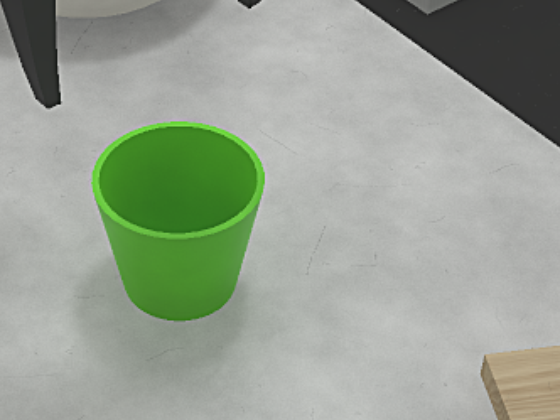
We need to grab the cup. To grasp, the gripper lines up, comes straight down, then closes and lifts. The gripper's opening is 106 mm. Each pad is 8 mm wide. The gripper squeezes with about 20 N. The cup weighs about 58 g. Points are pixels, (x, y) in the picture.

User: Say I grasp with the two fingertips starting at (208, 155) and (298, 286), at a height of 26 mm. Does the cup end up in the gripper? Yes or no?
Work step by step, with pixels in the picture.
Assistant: Way in: clear.
The fingers overlap it by 45 mm from their tips.
They meet a corner or a slope.
That's too steep for friction to hold.
Answer: No
